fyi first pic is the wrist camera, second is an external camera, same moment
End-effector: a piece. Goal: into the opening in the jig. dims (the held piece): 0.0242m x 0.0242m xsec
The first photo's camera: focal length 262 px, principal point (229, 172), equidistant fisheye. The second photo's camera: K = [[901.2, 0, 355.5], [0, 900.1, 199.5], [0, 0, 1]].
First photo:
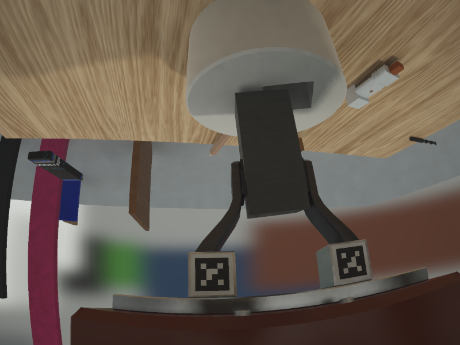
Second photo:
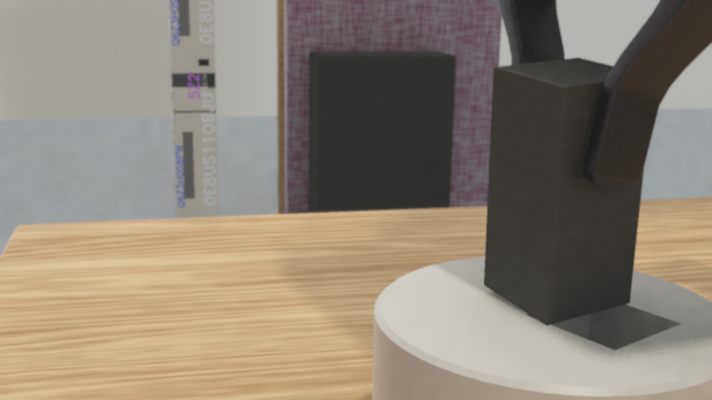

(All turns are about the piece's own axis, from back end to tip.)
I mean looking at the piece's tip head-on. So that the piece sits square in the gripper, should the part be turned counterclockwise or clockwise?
counterclockwise
